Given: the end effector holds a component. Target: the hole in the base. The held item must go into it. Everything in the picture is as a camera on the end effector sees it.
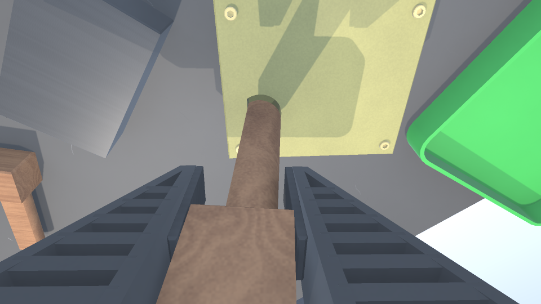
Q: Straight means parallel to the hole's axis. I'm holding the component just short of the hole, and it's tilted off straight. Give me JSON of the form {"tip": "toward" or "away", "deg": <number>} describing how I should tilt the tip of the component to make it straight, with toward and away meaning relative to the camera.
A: {"tip": "away", "deg": 2}
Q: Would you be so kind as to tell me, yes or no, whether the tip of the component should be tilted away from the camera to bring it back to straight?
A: Yes
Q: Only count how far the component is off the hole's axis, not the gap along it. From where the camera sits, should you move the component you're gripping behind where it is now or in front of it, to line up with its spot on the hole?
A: Behind
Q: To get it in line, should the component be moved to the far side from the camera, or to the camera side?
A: To the far side from the camera, 2 mm.
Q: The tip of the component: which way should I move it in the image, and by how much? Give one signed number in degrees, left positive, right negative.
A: 5°
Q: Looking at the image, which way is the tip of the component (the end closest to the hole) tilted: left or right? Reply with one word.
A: right
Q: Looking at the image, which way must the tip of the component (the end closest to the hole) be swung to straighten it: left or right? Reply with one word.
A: left
